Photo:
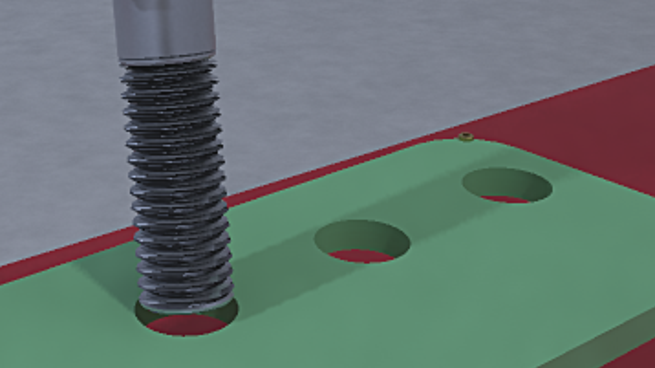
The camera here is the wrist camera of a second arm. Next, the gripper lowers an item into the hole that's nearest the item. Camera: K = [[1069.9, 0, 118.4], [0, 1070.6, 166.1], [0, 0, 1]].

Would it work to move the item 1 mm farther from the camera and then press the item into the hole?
No. Tilt the item's top 3 degrees right and 13 degrees closer to the camera, pivoting on its lower end. Then make that move, and guide it straight in.
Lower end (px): (186, 300)
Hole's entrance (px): (186, 308)
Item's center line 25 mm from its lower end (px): (177, 180)
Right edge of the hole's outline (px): (238, 307)
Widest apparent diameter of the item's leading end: 89 px
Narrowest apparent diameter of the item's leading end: 27 px
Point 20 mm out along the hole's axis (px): (183, 220)
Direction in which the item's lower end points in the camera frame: [0.09, 0.98, 0.18]
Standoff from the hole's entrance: 2 mm
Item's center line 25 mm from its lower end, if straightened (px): (184, 189)
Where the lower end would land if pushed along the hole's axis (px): (187, 309)
